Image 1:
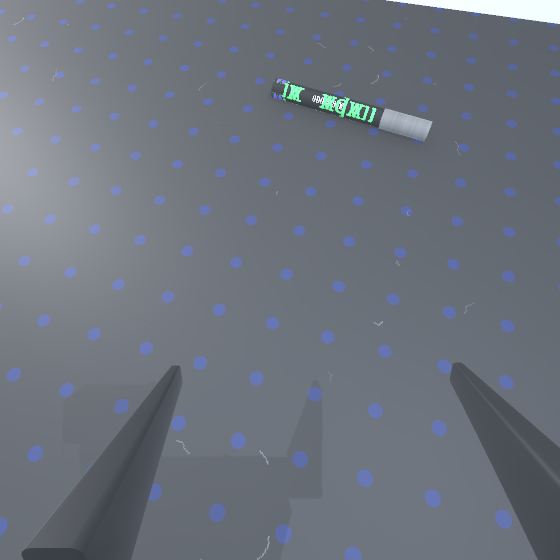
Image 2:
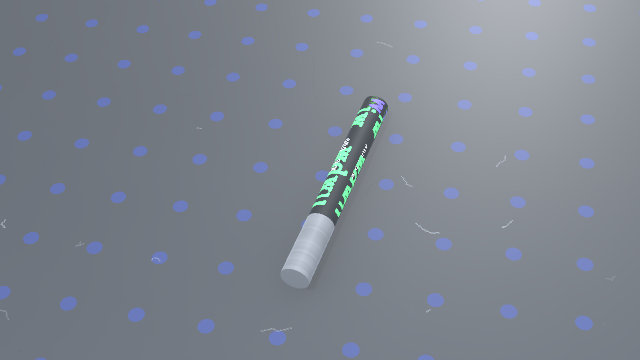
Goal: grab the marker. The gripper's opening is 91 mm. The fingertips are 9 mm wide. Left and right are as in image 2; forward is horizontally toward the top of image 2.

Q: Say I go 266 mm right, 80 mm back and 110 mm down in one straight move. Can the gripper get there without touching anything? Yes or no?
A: No
